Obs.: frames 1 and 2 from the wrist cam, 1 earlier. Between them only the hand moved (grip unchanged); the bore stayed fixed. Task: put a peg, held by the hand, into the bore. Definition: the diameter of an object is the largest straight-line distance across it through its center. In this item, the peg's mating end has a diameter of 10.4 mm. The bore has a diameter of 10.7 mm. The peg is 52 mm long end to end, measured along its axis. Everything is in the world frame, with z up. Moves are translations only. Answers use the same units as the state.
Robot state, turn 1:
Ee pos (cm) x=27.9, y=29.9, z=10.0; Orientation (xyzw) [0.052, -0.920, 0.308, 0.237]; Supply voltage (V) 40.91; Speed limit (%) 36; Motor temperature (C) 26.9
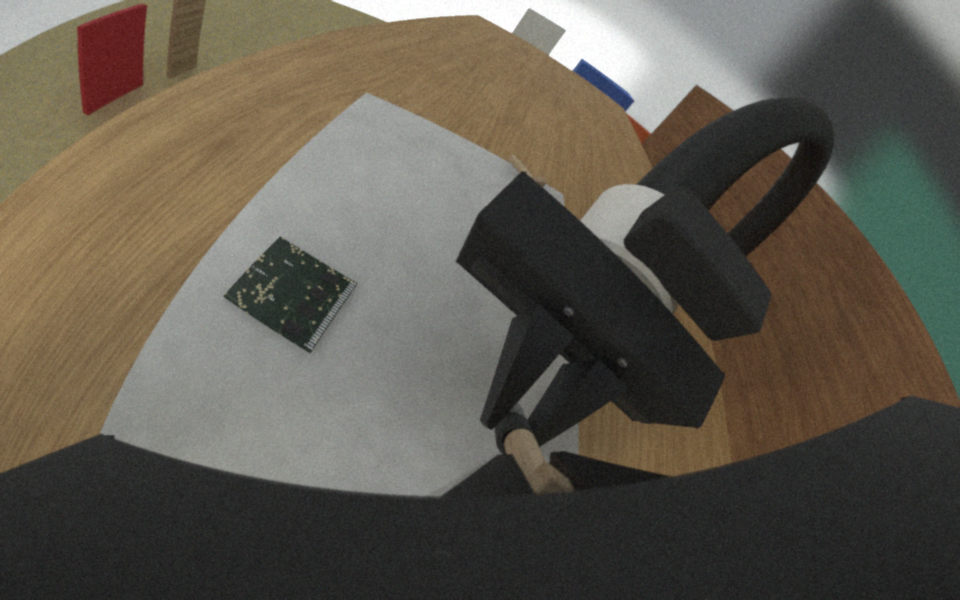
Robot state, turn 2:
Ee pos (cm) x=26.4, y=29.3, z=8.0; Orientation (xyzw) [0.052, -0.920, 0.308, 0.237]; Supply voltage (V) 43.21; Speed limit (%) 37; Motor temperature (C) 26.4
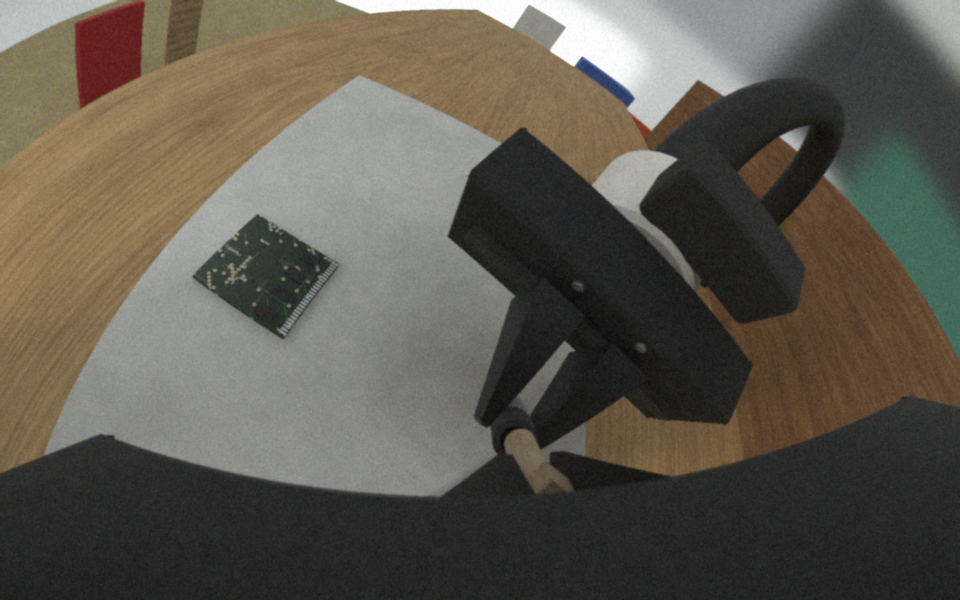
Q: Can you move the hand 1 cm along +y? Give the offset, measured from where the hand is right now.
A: x=0.0, y=1.0, z=0.0
